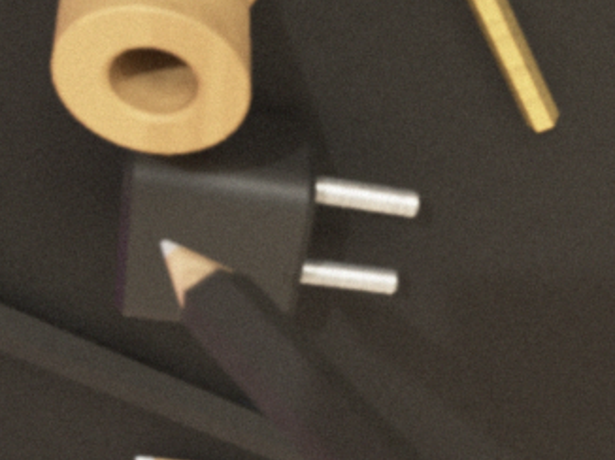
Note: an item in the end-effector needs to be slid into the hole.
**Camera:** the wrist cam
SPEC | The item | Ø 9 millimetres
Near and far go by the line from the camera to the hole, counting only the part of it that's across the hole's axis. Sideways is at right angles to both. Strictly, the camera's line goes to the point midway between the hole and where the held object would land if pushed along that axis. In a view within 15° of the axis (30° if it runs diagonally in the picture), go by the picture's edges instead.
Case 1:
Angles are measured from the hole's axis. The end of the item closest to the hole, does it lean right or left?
It leans left.
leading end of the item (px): [165, 243]
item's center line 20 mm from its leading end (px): [254, 340]
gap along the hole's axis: 30.0 mm
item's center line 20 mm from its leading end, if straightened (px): [159, 370]
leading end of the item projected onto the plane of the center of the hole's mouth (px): [172, 84]
